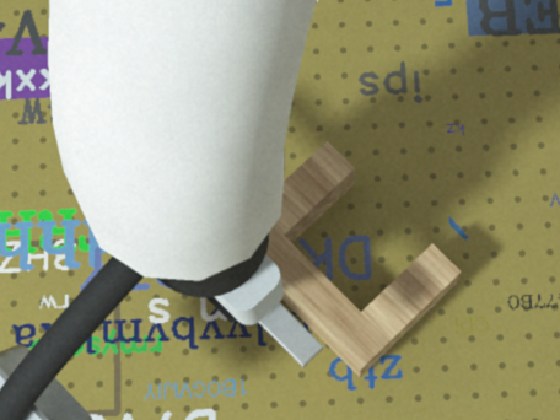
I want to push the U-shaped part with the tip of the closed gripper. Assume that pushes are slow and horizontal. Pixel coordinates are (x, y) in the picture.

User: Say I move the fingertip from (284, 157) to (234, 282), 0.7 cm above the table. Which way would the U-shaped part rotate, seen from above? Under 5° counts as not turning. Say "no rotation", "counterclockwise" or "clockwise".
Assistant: counterclockwise

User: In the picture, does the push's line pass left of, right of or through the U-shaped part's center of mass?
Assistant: Left of it

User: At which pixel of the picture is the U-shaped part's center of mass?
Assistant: (333, 269)

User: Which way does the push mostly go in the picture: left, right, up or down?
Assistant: down
